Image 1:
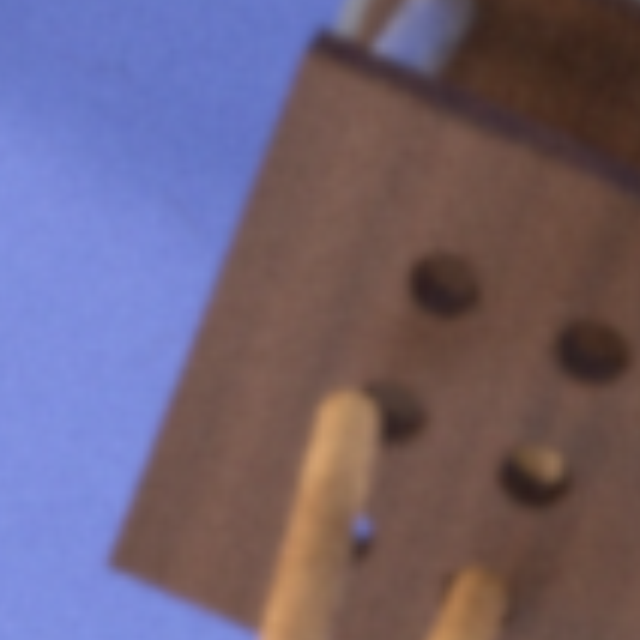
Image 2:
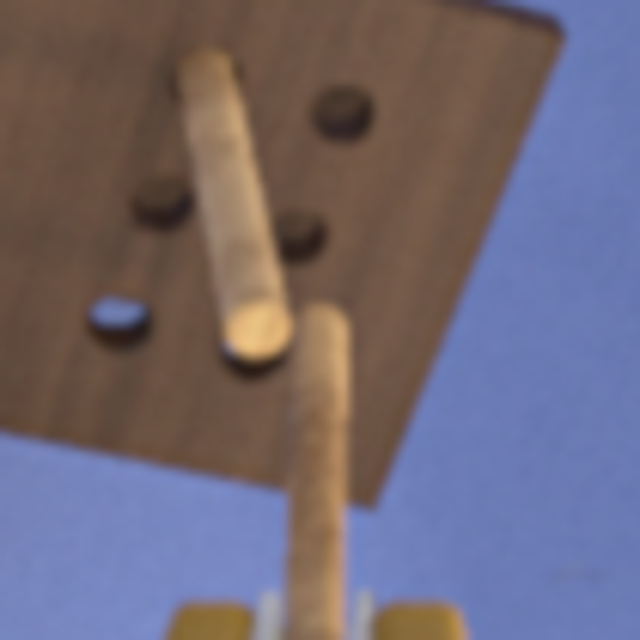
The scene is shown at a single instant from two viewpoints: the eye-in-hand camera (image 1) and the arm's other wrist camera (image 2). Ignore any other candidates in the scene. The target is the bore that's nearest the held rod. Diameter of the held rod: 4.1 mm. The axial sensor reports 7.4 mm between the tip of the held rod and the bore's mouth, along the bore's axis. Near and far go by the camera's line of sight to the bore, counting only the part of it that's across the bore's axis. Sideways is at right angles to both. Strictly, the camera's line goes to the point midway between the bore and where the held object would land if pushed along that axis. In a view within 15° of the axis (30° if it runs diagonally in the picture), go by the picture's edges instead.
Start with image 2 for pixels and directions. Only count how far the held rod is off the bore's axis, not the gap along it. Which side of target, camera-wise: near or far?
Far.
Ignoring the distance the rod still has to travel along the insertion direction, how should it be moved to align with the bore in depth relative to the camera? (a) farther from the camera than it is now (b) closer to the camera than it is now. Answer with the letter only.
b
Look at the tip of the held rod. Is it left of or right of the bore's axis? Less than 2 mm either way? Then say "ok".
ok
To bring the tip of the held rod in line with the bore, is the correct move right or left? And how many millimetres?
0 mm
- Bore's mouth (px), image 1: (389, 415)
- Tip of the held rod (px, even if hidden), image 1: (351, 415)
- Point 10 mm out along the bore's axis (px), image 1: (354, 484)
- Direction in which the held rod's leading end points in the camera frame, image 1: [0.07, -0.42, 0.90]
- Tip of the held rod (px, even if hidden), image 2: (320, 324)
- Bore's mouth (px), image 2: (297, 238)
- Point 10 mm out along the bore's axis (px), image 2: (312, 299)
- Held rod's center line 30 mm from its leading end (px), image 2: (315, 547)
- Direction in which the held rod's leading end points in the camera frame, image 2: [-0.07, -0.45, 0.89]
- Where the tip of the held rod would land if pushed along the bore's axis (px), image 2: (309, 279)
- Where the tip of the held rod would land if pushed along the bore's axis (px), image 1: (377, 366)
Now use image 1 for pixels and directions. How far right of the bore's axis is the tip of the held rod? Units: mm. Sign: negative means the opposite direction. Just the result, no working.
-2
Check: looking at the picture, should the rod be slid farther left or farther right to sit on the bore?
Farther right
